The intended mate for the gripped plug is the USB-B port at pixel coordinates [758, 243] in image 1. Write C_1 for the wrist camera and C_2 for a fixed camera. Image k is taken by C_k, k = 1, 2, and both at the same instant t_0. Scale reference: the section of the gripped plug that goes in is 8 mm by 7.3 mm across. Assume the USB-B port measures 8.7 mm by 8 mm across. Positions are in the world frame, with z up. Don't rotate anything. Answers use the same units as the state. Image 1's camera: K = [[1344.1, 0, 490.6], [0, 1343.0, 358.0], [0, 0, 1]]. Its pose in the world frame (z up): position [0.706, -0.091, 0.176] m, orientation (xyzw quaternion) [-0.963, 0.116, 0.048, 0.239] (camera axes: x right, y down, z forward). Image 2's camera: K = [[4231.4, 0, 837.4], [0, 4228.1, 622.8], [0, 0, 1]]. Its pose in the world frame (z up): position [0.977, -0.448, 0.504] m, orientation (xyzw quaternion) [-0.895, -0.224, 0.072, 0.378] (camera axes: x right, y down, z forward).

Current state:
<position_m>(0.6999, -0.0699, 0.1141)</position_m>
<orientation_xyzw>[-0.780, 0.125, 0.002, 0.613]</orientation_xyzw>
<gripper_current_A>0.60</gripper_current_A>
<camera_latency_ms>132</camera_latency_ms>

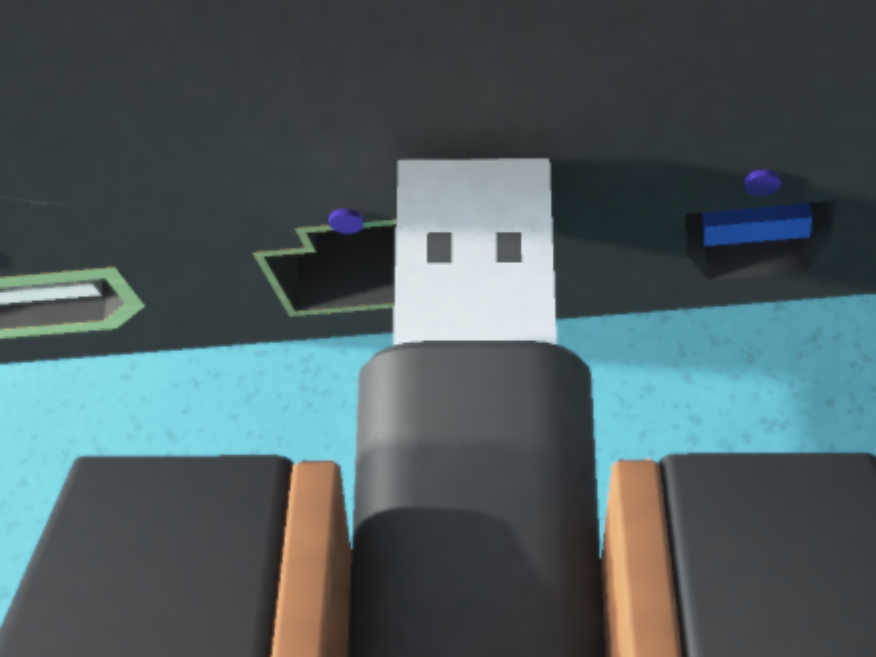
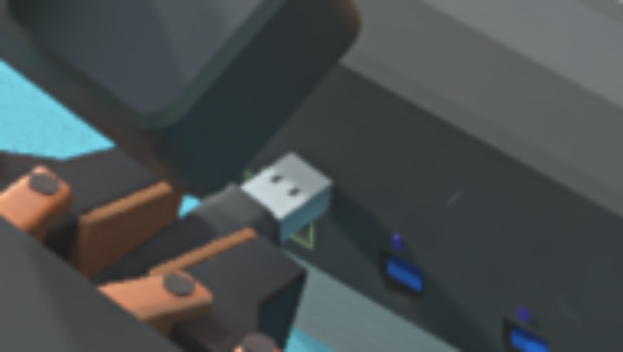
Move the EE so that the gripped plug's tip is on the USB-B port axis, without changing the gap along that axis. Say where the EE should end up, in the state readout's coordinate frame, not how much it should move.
(0.7155, -0.0730, 0.1043)
